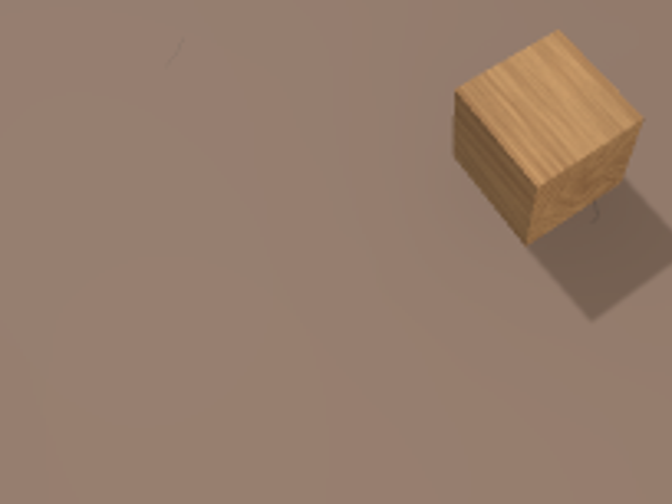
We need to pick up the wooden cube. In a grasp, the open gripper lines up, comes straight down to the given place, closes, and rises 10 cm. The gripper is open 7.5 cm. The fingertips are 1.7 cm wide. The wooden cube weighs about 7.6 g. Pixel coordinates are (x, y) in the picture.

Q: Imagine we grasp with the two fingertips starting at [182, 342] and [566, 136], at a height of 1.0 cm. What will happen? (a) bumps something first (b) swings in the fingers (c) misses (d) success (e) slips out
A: a
